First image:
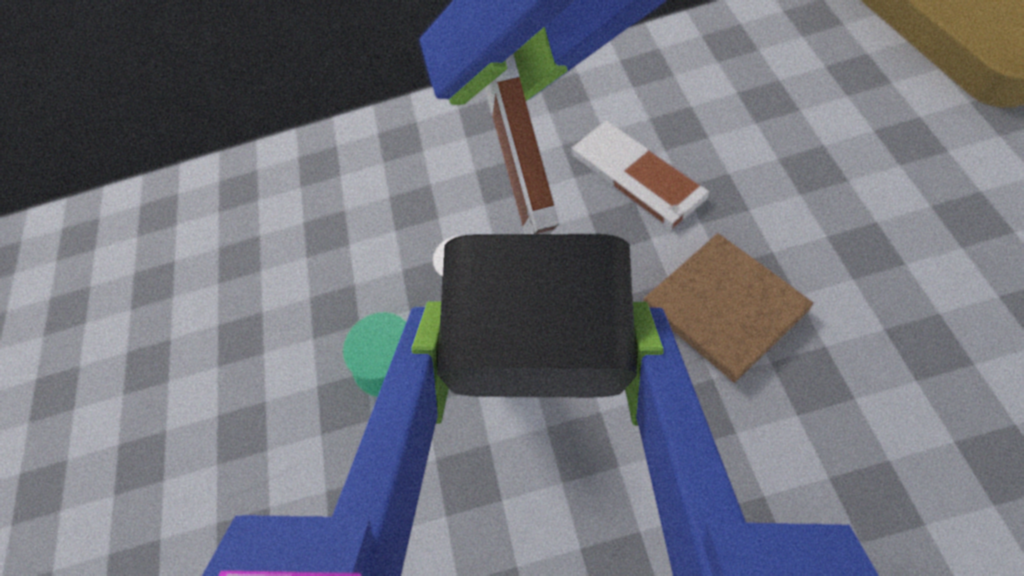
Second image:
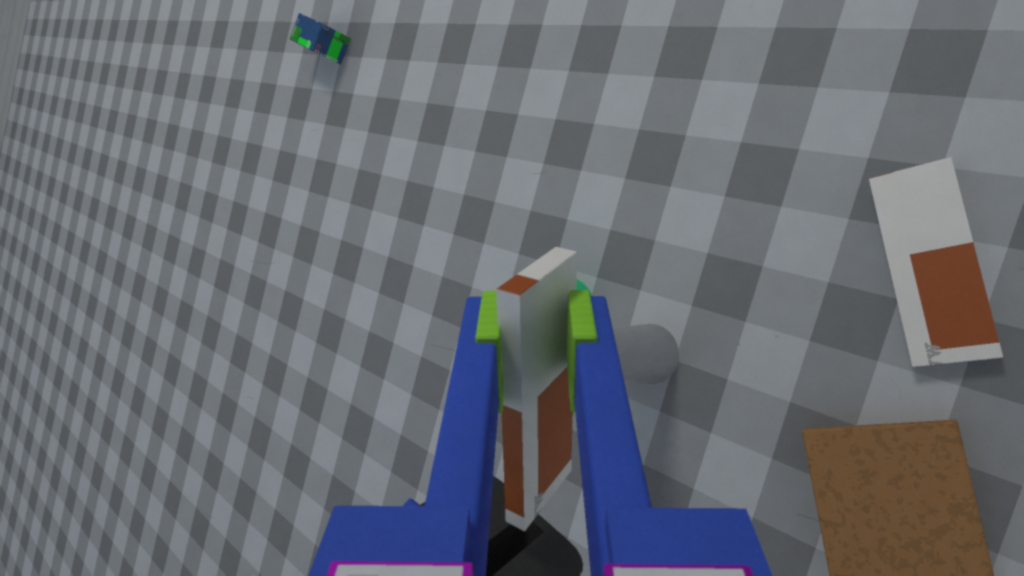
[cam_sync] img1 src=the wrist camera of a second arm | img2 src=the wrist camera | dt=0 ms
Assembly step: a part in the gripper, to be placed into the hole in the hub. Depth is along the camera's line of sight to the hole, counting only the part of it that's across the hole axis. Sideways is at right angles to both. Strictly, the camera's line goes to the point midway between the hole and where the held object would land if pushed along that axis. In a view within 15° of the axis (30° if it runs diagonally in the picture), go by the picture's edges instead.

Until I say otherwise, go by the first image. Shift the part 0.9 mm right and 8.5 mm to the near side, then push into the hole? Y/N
No. Swing the part's tail end 15 degrees right and 17 degrees to the far side, pivoting on its tip. Turn it 5 degrees clockwise, as seen from its tail end. Then make that move, and guide it straight in.
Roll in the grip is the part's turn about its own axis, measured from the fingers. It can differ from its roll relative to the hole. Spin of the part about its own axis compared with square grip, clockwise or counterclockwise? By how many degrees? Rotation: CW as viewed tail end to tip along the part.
32 degrees clockwise
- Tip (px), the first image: (542, 234)
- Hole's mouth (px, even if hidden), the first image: (545, 267)
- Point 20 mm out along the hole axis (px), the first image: (545, 192)
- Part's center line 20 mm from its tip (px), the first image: (522, 161)
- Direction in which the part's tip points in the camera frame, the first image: [0.26, 0.96, -0.04]
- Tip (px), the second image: (540, 495)
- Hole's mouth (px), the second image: (507, 544)
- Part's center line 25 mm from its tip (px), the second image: (539, 421)
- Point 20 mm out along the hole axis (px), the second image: (535, 488)
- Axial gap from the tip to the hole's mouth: 12.3 mm
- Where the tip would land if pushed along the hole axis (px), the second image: (523, 527)
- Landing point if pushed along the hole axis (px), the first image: (542, 279)
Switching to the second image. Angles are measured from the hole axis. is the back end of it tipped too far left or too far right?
left
